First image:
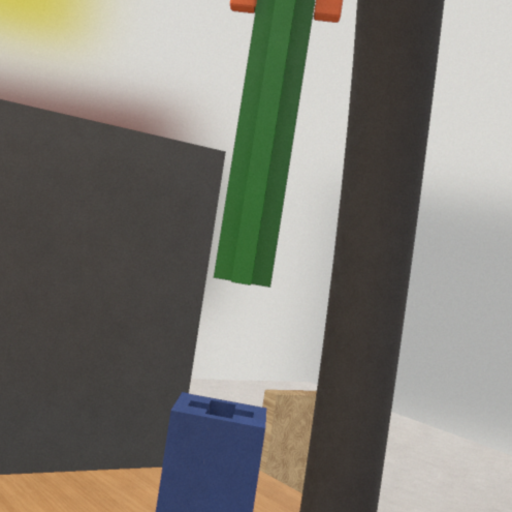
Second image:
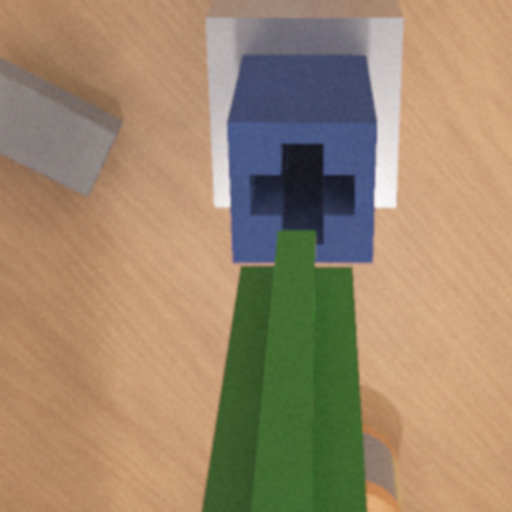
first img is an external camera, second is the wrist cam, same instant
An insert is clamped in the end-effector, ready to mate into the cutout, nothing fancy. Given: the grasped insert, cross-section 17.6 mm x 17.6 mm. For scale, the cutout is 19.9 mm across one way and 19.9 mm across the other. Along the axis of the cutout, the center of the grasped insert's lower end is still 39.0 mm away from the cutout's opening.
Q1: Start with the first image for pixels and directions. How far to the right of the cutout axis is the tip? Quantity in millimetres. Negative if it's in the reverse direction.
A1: +0.5
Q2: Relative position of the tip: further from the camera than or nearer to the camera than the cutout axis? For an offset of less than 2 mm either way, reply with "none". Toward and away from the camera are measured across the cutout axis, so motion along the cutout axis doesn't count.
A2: none
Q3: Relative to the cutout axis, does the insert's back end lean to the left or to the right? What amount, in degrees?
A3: 0 degrees
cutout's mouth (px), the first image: [221, 409]
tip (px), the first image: [242, 282]
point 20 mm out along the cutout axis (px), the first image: [231, 343]
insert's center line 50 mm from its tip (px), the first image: [267, 121]
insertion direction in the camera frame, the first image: [-0.15, 0.99, -0.03]
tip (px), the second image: [296, 283]
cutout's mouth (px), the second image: [302, 195]
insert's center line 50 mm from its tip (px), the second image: [288, 456]
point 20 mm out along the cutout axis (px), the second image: [301, 236]
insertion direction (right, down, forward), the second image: [0.00, -0.53, 0.85]
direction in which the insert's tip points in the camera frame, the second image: [0.01, -0.52, 0.85]
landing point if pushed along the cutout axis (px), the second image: [299, 196]
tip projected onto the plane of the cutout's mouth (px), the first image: [222, 409]
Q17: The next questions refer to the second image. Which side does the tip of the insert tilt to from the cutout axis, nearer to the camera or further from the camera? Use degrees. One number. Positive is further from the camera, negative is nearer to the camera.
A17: 0
